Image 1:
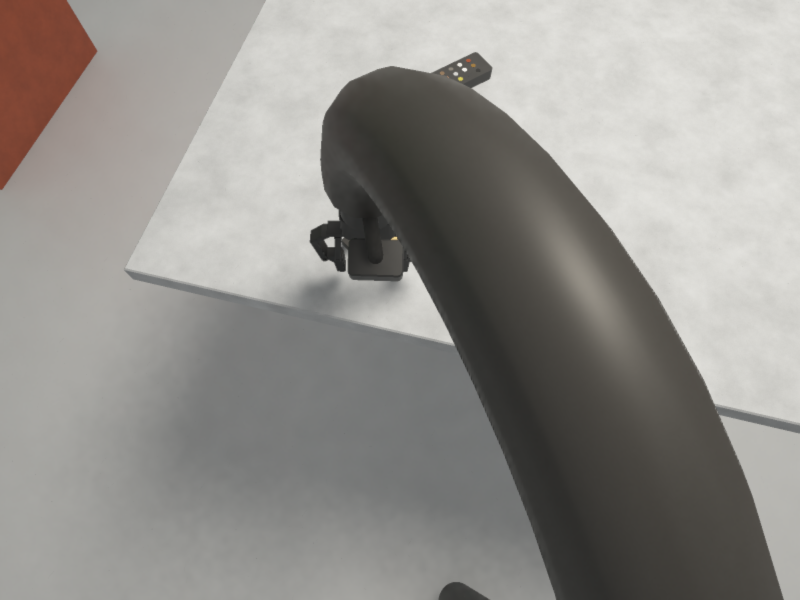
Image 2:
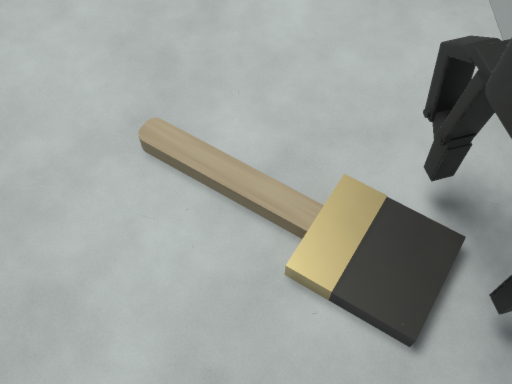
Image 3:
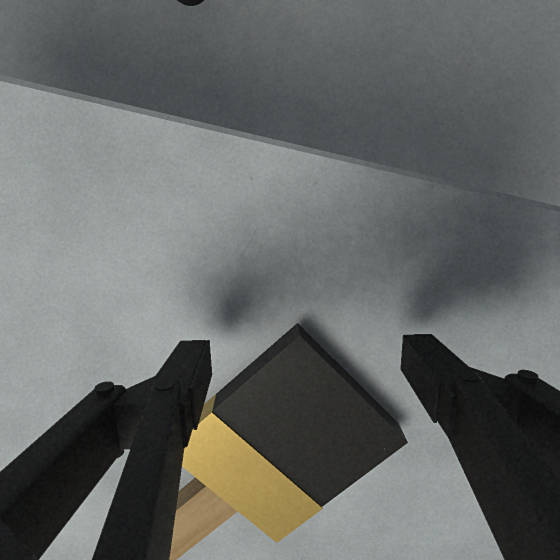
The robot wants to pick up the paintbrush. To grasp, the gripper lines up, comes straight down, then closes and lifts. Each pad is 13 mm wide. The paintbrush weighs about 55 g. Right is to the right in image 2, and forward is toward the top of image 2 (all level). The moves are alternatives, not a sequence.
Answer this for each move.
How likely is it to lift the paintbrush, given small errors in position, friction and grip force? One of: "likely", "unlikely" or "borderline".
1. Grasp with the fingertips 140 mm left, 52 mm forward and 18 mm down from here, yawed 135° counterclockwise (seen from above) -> likely
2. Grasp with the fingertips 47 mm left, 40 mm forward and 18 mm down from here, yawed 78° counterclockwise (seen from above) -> unlikely
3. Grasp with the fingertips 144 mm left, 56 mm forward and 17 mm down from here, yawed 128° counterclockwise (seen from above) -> likely
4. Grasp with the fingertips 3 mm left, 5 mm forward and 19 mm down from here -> unlikely
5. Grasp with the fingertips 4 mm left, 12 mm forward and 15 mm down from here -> unlikely
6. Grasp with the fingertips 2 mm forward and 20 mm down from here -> unlikely
